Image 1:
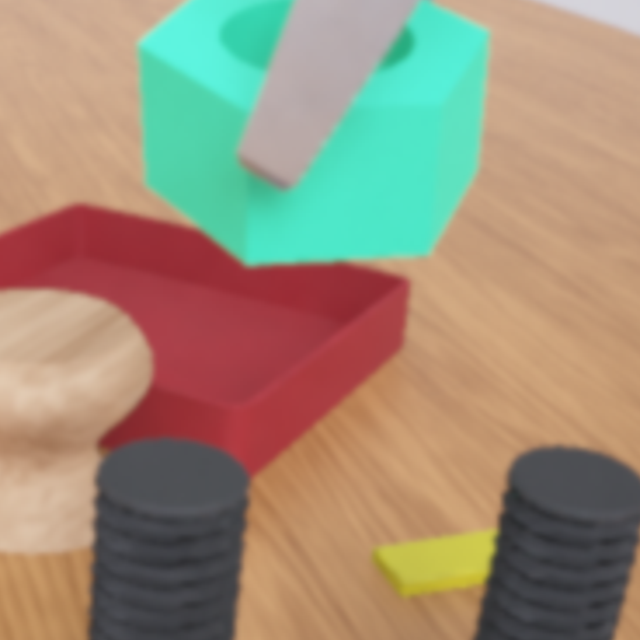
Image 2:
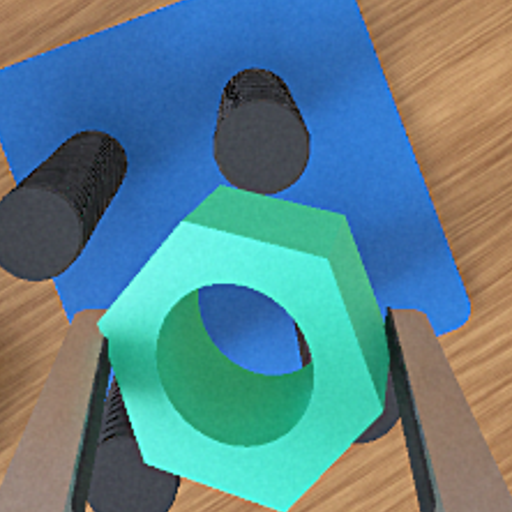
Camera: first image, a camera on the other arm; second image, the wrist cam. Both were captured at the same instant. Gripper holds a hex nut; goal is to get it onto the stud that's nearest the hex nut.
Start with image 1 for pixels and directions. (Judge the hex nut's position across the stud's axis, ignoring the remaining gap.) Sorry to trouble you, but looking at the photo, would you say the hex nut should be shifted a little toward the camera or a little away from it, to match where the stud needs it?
away

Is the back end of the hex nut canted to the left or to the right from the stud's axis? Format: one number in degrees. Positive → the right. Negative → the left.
-3

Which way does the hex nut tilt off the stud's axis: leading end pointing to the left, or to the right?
right

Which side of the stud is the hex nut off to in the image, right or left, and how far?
Right, 17 mm

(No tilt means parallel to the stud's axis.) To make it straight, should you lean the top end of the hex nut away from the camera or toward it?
away

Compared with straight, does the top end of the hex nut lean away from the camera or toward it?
toward

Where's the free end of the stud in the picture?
(173, 471)

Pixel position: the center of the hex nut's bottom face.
(313, 179)

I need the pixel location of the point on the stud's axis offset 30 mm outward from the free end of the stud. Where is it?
(184, 278)

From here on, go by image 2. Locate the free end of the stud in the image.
(262, 148)

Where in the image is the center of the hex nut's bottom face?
(264, 305)

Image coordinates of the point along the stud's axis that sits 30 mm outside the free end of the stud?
(267, 181)

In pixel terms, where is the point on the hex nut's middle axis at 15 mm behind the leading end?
(242, 347)

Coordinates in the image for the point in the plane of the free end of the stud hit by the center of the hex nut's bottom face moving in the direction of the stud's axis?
(257, 220)

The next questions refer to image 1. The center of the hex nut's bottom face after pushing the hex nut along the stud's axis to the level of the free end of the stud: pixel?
(284, 497)

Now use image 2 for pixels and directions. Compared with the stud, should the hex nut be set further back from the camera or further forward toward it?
Further forward

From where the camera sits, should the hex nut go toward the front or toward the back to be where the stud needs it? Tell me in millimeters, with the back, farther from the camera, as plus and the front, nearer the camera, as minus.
-17 mm
